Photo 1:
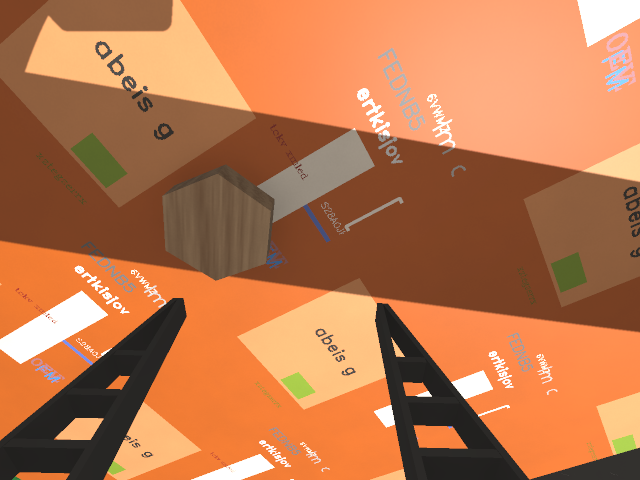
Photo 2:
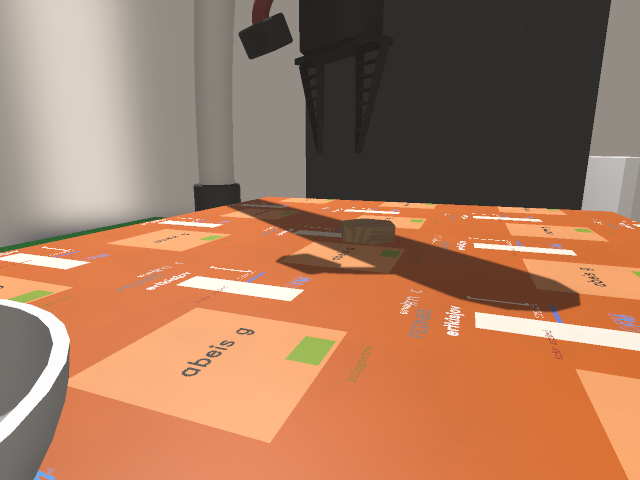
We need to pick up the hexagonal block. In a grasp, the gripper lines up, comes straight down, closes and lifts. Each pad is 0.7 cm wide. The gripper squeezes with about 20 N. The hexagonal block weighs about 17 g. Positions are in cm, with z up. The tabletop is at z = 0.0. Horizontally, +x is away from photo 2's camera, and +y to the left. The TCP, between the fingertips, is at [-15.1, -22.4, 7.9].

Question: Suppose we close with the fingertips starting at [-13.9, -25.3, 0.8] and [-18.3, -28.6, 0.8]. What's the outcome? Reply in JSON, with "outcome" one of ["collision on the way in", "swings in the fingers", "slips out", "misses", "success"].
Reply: {"outcome": "slips out"}
